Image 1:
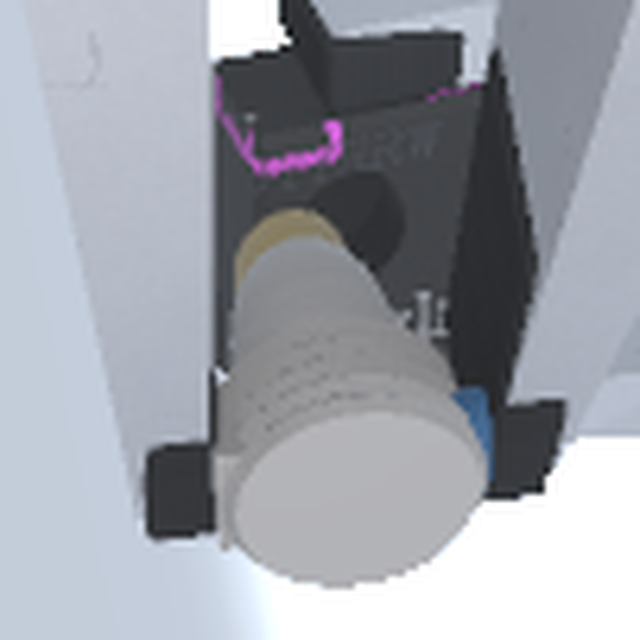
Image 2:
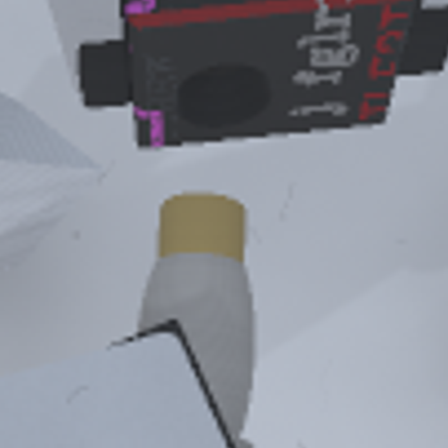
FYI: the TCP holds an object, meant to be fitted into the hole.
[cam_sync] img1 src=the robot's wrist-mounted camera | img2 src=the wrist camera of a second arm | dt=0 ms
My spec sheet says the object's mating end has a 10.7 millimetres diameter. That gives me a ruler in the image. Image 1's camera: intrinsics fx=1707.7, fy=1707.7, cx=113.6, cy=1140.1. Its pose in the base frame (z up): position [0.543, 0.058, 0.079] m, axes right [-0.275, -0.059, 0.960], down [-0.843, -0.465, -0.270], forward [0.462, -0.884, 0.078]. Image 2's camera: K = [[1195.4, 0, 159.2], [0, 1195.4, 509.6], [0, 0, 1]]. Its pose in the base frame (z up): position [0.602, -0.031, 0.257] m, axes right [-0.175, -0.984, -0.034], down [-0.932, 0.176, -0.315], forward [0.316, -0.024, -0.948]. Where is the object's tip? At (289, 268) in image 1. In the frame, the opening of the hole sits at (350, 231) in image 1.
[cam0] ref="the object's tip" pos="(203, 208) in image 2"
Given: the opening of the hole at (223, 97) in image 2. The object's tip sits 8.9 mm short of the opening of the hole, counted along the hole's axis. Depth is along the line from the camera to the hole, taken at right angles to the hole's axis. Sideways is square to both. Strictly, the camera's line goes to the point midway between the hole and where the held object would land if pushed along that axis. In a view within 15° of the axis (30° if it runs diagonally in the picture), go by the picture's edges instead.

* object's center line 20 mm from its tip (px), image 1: (317, 362)
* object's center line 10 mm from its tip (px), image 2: (198, 287)
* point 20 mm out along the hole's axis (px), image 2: (244, 246)
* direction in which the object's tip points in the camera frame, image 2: [0.06, -0.99, 0.11]
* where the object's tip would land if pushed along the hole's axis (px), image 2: (195, 146)
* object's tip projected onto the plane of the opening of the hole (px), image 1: (261, 218)
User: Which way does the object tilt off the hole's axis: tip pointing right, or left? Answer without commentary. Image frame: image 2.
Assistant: right
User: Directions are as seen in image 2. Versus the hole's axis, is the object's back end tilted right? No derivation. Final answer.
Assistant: no
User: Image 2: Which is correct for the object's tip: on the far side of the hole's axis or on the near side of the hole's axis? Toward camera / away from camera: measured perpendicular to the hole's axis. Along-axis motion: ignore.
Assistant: far side
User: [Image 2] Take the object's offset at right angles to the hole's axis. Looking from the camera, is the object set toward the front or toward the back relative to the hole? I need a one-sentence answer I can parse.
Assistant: It is set toward the back.
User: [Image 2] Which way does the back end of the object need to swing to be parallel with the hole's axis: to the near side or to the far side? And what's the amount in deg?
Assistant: 10° to the near side
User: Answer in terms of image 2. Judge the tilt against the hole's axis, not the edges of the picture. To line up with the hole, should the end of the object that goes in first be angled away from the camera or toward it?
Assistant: away
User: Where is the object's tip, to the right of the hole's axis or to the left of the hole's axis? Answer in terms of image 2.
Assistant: left
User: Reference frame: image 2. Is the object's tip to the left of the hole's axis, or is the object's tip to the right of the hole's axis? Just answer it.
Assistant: left
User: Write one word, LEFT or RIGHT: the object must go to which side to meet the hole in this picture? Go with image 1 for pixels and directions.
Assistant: RIGHT
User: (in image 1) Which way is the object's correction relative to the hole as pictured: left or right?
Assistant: Right
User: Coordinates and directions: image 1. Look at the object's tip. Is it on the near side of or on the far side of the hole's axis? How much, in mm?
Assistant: 7.4 mm to the near side
